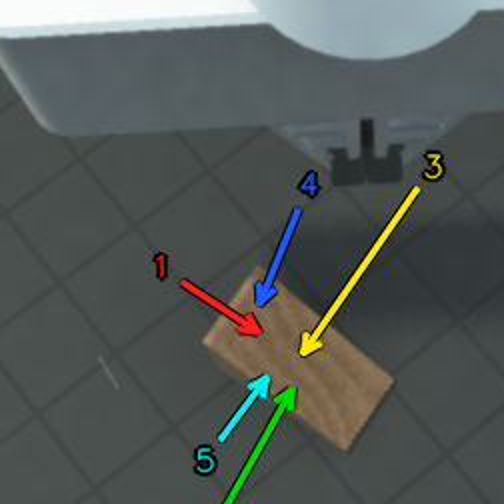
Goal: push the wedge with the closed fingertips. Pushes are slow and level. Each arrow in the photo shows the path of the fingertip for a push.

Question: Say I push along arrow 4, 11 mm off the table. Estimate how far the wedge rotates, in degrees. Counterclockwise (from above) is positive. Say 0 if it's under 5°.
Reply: 18
